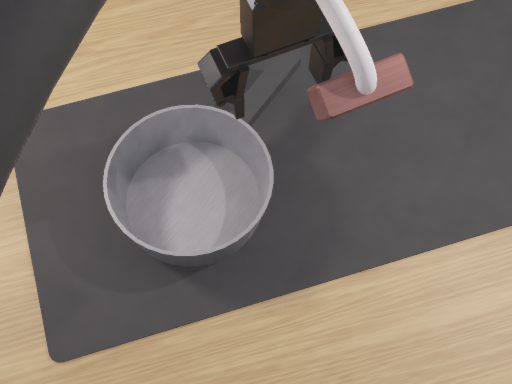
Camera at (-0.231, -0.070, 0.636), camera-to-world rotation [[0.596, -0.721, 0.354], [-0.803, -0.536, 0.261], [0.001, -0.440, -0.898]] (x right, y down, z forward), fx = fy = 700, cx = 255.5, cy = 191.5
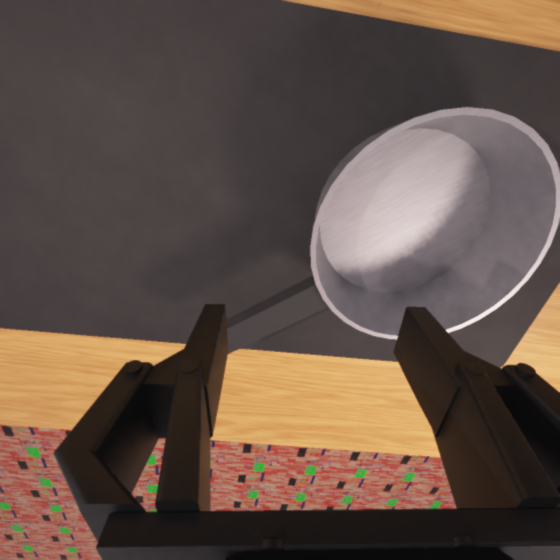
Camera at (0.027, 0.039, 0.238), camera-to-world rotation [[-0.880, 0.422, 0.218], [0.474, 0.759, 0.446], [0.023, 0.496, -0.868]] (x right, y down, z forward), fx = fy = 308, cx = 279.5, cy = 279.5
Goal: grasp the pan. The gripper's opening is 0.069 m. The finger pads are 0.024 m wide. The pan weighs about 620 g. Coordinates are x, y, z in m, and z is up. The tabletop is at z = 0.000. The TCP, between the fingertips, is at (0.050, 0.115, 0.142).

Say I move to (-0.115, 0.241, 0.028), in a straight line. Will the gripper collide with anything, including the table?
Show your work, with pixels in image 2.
Path of the gripper's tip: (314, 330) to (554, 266)
Height above the table: 0.142 m to 0.028 m
After 0.215 m, a finger hits the pan at (492, 282).
Answer: Yes

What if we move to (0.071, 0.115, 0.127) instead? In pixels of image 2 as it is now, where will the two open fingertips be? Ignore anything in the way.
(191, 326) and (343, 328)

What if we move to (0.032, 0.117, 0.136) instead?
(268, 306) and (437, 308)

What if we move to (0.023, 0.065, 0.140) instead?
(209, 178) and (429, 184)

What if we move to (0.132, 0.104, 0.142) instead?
(54, 384) and (213, 385)
